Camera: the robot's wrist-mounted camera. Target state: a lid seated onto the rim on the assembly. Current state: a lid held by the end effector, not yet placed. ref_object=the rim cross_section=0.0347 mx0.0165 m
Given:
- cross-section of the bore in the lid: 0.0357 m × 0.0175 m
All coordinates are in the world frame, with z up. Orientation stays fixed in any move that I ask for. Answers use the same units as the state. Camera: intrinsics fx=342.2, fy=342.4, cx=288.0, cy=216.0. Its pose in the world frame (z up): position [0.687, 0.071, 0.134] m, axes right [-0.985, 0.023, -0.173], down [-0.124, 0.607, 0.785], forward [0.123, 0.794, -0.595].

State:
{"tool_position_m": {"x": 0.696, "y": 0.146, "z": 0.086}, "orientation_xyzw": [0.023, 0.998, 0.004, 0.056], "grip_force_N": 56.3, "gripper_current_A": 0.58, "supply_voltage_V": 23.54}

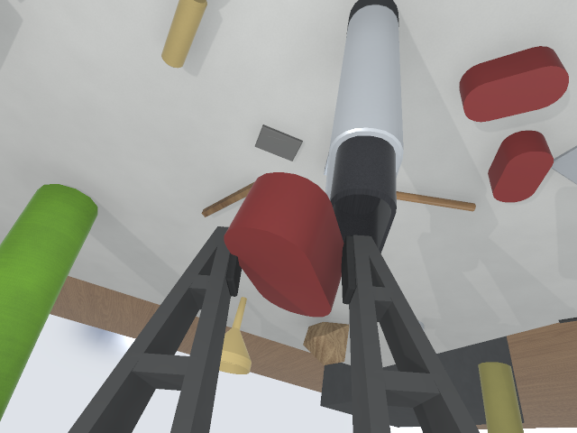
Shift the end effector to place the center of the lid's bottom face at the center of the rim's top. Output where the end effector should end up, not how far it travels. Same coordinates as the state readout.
{"x": 0.681, "y": 0.149, "z": 0.084}
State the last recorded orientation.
[0.023, 0.998, 0.004, 0.056]
